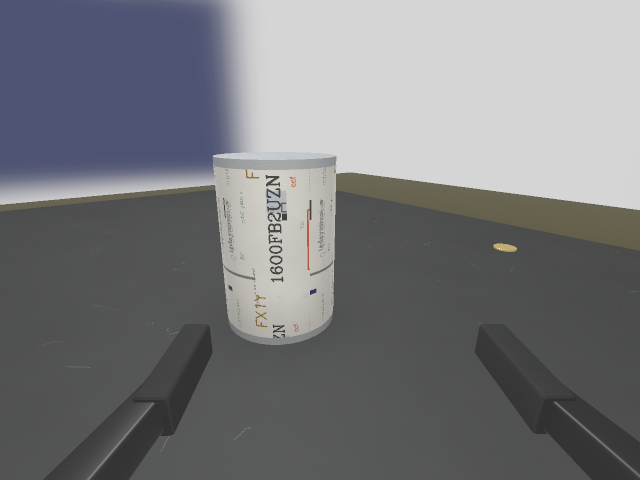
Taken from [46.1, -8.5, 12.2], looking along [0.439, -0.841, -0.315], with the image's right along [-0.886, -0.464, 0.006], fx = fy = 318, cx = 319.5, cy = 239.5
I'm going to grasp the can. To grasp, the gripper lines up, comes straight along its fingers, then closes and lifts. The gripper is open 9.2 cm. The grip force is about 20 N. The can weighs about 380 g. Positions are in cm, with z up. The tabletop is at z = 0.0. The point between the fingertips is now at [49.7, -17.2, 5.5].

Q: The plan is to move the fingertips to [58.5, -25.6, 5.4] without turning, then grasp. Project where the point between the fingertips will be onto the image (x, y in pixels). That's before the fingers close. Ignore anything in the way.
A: [275, 238]

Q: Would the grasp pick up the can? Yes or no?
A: Yes
